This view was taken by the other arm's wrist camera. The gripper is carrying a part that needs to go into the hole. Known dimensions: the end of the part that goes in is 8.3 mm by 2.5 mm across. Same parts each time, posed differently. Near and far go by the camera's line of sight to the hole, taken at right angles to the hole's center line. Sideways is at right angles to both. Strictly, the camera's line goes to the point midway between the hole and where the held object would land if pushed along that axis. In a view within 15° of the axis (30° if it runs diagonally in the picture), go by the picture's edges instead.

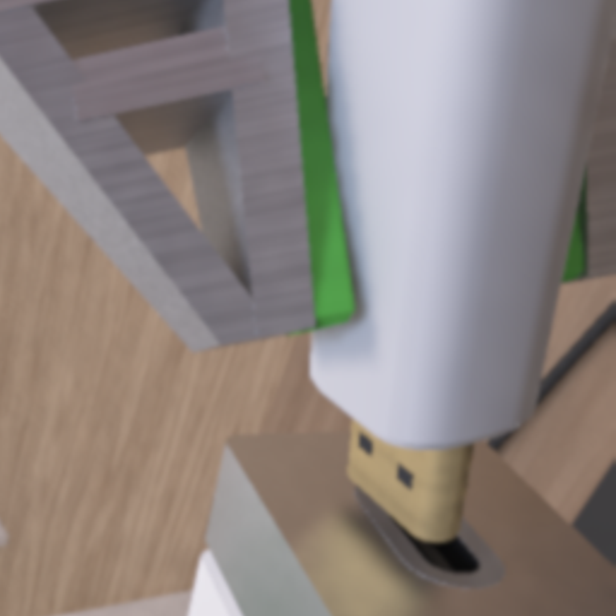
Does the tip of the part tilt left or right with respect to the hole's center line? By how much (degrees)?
Right, 8°
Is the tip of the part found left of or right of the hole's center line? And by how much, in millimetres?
Left, 2 mm
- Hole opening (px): [425, 528]

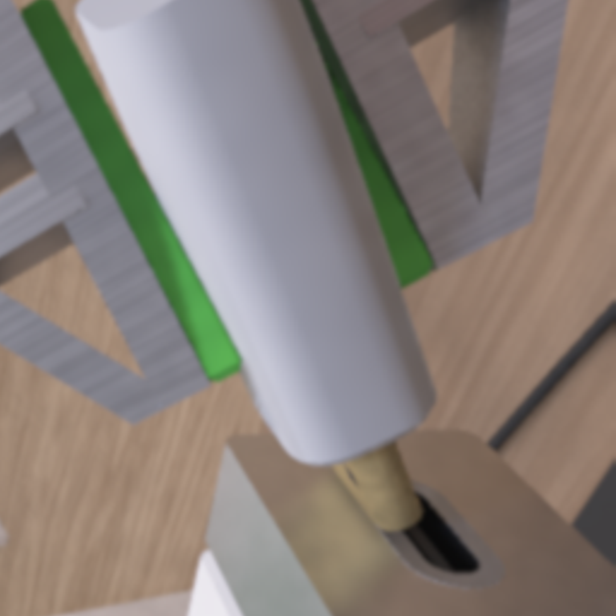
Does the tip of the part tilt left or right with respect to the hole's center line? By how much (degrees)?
Right, 26°
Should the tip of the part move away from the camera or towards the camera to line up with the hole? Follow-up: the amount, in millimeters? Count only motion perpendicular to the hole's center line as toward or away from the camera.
Towards, 2 mm
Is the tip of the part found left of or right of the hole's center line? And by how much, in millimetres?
Left, 3 mm
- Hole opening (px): [425, 528]

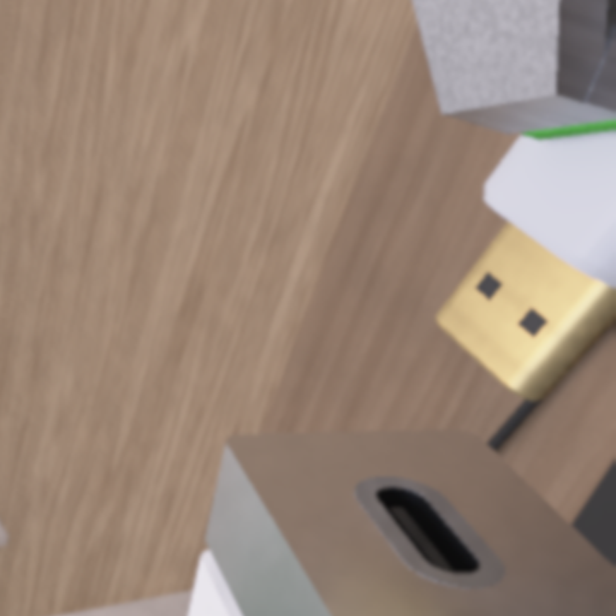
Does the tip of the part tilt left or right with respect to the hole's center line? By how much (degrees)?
Left, 18°
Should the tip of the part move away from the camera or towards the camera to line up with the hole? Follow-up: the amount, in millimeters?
Towards, 5 mm
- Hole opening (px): [425, 528]

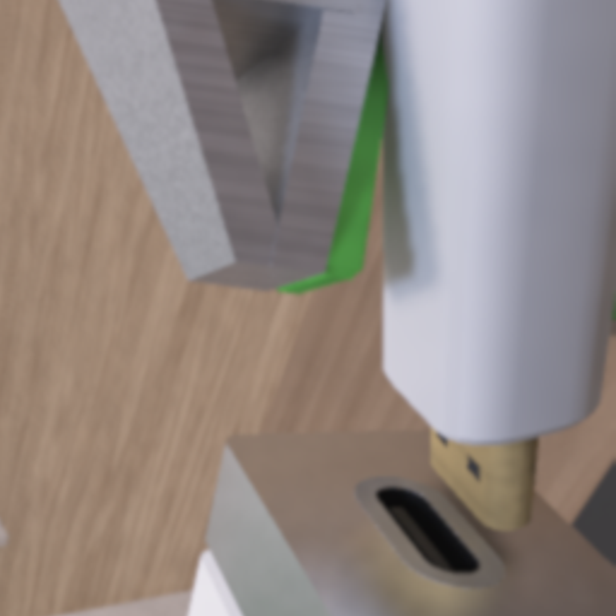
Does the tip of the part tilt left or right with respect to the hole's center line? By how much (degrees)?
Right, 13°
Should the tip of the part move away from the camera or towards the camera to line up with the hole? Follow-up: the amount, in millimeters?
Towards, 4 mm
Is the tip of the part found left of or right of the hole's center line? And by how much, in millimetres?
Right, 2 mm
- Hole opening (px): [425, 528]
